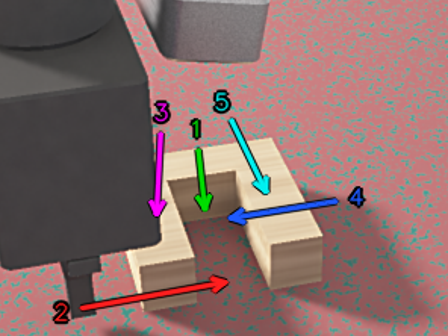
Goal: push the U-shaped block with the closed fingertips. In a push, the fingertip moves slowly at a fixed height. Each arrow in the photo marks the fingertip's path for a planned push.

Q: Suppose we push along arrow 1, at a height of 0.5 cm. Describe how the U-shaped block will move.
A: It slides along with almost no turn.

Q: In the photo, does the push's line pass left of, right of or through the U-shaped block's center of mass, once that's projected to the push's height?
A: Through it

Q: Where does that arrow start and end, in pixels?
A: From [198, 150] to [204, 208]
